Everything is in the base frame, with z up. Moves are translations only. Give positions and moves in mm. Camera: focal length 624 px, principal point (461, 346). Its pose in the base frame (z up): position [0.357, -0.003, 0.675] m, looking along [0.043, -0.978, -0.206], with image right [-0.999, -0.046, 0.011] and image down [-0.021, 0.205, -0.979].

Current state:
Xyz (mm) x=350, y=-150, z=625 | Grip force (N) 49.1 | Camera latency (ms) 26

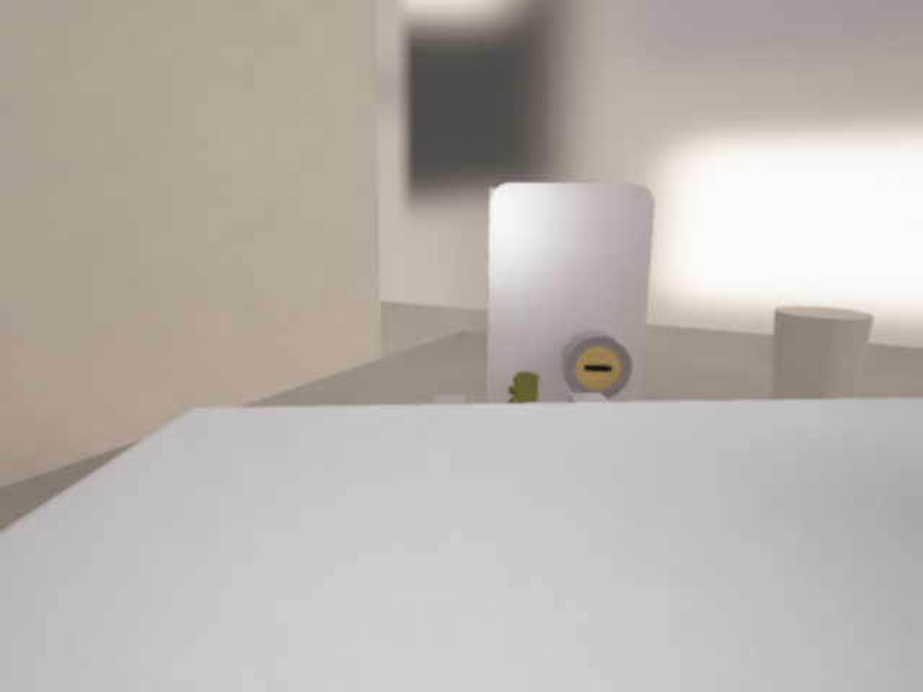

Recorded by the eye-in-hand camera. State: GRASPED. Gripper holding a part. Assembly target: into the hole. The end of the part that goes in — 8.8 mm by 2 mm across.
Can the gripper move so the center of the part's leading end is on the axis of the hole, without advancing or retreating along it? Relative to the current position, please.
x=-25, y=0, z=0
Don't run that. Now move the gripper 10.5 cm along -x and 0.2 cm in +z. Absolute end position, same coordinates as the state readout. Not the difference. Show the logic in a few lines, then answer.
Now at x=350, y=-150, z=625
Move by x=-105, y=0, z=2
x: 350 - 105 = 245
y: -150 + 0 = -150
z: 625 + 2 = 627
=> x=245, y=-150, z=627
